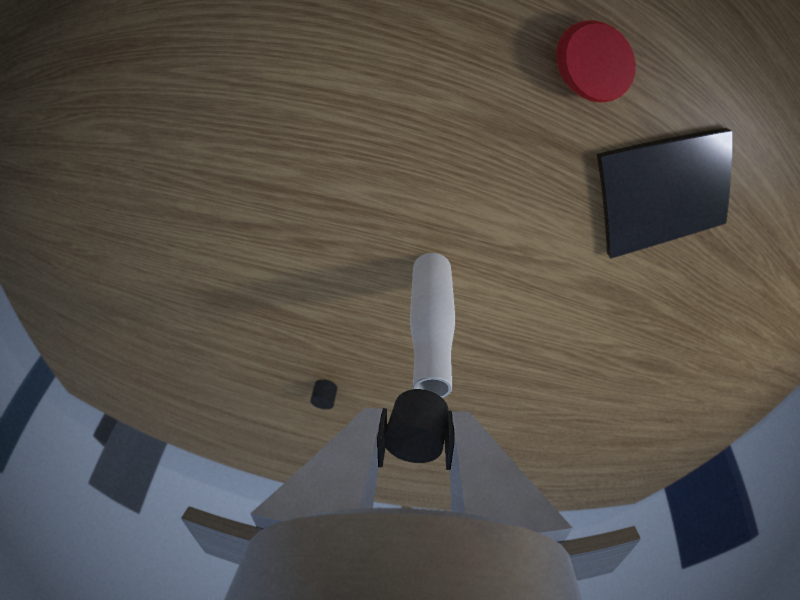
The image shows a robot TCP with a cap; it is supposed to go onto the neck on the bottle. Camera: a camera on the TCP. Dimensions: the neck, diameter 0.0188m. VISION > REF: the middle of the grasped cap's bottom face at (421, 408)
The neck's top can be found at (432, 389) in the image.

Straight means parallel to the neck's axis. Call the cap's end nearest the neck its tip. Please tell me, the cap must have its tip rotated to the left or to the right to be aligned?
To the left.
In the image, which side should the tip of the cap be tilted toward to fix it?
Left
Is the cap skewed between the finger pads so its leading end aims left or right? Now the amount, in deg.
8° right
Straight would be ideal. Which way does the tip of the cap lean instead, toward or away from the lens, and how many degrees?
Away from the lens, 13°
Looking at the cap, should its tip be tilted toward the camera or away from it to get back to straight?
toward
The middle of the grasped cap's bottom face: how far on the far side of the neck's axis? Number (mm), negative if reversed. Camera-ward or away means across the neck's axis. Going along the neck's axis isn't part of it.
-4
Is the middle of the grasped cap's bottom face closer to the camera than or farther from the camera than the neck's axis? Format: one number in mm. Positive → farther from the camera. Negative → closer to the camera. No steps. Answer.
-4
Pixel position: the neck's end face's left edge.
(412, 388)
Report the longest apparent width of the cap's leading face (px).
54
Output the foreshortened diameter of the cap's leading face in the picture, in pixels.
37
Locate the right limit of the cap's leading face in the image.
(448, 411)
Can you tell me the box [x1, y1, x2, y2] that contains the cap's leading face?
[394, 388, 448, 426]
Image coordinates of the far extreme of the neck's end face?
(432, 399)
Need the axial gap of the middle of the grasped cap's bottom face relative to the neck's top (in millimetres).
14
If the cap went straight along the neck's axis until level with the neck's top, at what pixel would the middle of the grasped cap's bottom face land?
(422, 383)
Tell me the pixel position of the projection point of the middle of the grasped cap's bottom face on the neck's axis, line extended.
(432, 413)
